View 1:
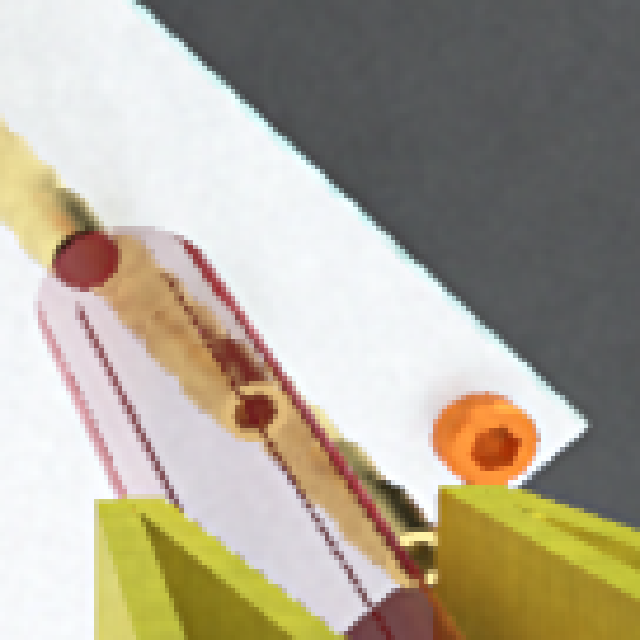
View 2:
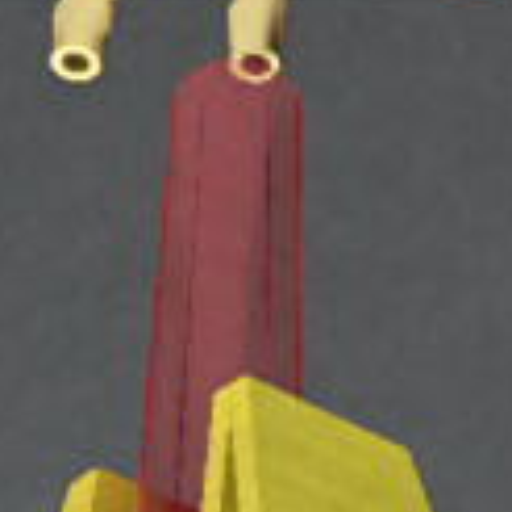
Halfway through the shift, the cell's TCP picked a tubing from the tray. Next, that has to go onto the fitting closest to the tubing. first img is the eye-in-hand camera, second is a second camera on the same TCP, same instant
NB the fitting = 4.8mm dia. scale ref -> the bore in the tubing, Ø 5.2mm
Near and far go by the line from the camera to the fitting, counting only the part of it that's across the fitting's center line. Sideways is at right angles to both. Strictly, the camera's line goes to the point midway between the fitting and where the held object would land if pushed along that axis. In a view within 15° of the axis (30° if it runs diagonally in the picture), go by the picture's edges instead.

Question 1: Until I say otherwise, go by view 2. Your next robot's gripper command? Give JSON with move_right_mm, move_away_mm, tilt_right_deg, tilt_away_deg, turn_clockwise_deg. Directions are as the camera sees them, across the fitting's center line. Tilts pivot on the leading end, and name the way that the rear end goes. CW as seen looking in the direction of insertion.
{"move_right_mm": 1.1, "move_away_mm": -0.1, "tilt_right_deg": -2, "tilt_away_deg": 7, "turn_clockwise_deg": 0}
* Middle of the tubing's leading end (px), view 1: (127,303)
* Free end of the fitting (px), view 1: (86,260)
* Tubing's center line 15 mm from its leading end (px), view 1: (216,461)
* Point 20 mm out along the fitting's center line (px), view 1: (255,445)
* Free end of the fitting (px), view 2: (254,64)
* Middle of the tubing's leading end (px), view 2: (236,106)
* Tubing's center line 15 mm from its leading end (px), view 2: (229,280)
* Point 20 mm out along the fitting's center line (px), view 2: (235,317)
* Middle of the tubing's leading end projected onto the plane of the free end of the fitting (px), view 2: (240,64)
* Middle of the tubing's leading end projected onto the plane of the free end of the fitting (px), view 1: (99,273)
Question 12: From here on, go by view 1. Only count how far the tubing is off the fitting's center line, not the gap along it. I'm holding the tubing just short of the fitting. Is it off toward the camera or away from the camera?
It's off away from the camera.
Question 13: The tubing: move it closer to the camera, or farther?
Closer
